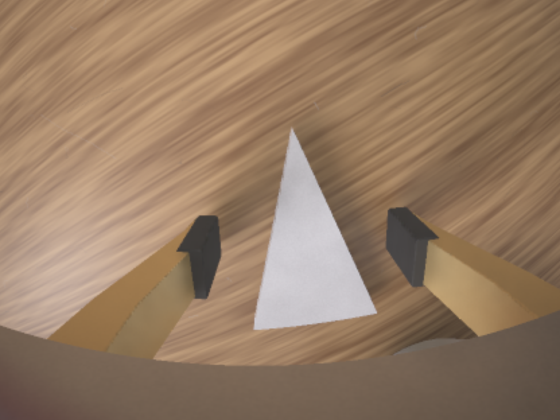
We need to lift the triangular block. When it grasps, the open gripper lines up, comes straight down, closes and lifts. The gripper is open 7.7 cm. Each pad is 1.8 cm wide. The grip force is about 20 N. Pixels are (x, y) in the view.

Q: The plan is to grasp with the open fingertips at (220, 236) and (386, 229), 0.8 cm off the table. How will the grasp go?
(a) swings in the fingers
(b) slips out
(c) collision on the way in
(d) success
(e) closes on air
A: d
